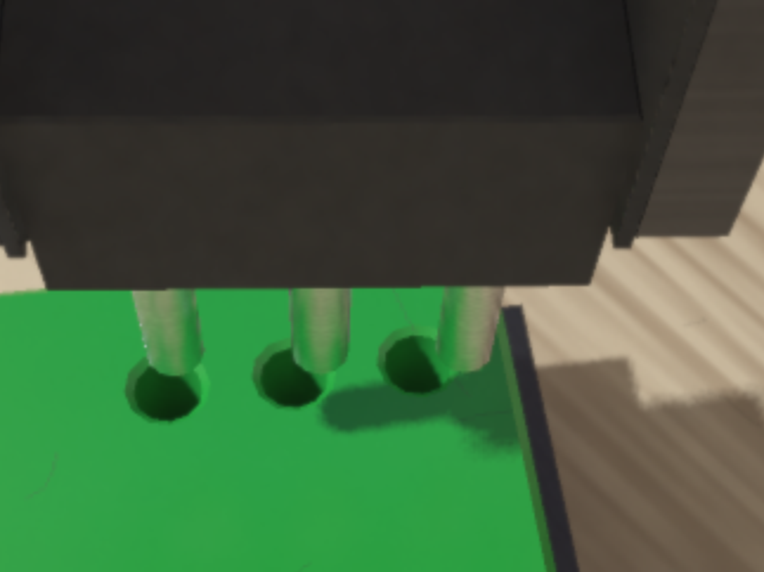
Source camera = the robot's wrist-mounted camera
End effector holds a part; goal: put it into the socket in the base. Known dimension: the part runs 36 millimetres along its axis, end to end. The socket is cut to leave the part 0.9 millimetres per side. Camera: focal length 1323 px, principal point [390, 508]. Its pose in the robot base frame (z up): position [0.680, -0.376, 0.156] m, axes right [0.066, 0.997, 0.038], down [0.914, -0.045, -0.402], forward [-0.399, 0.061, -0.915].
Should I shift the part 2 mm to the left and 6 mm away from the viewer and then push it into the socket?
Not yet. Turn the part 6 degrees anticlockwise, as seen from its back end. Then make that move, and slide it straight in.
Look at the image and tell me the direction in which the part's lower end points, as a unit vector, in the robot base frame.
[0.00, -0.01, -1.00]
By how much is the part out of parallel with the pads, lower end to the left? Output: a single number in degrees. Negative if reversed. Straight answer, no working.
1
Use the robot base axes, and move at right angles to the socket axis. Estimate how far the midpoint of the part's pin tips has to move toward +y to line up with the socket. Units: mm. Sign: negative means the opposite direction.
-2
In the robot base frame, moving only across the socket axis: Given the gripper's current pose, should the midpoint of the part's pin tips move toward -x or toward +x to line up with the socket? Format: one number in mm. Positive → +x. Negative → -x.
-6
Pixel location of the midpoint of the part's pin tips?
[320, 349]
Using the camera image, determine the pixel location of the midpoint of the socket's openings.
[293, 373]
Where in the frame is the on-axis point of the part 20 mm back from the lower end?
[319, 202]
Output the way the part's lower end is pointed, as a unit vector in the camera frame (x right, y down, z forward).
[-0.05, 0.40, 0.91]
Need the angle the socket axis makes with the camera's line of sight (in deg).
30
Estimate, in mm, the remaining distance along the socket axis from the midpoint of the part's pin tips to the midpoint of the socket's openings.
15 mm
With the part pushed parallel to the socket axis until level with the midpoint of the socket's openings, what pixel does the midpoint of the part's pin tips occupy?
[322, 429]
